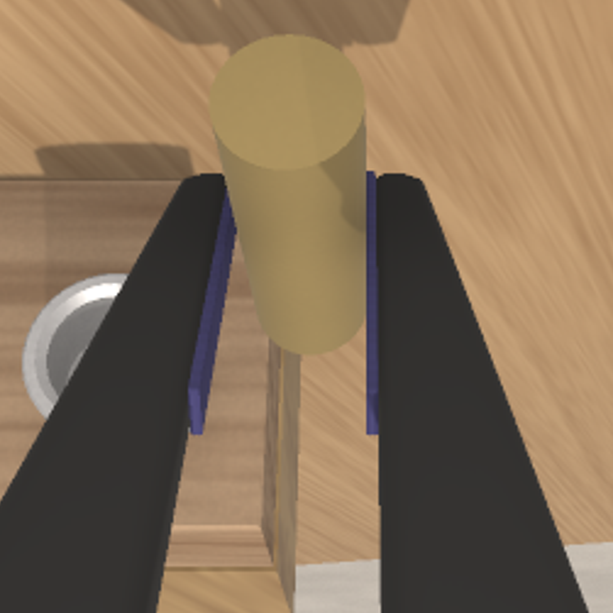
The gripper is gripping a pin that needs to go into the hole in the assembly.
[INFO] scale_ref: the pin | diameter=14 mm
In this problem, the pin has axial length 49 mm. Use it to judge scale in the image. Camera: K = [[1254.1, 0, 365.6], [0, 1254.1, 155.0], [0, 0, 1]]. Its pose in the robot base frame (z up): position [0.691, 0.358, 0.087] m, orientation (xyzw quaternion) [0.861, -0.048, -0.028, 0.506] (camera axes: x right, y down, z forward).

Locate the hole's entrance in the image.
[108, 351]

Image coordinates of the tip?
[311, 301]

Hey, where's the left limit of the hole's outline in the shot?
[45, 371]

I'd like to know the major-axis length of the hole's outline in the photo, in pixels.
131

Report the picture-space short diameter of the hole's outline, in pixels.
116

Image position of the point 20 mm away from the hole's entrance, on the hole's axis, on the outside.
[76, 288]

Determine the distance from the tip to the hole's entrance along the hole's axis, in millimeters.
3.2

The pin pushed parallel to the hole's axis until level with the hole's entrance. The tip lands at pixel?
[312, 310]

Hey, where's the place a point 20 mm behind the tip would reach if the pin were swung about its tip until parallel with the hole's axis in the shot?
[304, 231]

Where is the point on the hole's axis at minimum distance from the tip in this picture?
[103, 342]

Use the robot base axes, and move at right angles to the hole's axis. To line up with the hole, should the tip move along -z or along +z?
+z

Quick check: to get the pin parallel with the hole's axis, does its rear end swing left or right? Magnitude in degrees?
0.8° right

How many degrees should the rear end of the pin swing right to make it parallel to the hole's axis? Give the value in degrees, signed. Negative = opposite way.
0.8

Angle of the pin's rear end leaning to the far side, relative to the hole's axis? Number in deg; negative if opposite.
-1.1

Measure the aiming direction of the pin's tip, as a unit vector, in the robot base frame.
[-0.10, -0.99, -0.02]

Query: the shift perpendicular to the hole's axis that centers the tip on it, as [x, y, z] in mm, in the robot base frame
[-25.1, 2.8, 5.4]

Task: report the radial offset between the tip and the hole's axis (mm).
25.9
